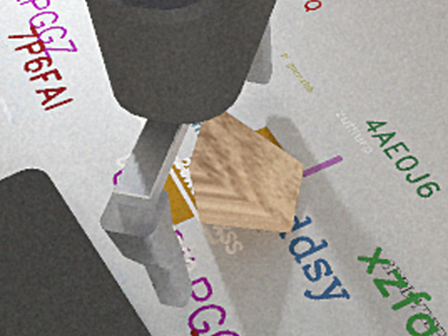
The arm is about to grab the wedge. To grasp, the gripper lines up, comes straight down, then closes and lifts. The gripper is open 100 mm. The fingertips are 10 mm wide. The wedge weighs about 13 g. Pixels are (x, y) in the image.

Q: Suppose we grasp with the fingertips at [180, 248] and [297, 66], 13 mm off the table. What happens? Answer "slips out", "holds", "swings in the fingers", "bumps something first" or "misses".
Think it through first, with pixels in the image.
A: Way in: clear.
The fingers overlap it by 20 mm from their tips.
Width at the pads: 31 mm
Once gripped, the pads press on it about 5° from head-on.
Weight: about 13 g
Center of mass: [238, 175], 4 mm horizontally from the middle of where it's gripped
The pads can hold that.
Answer: holds
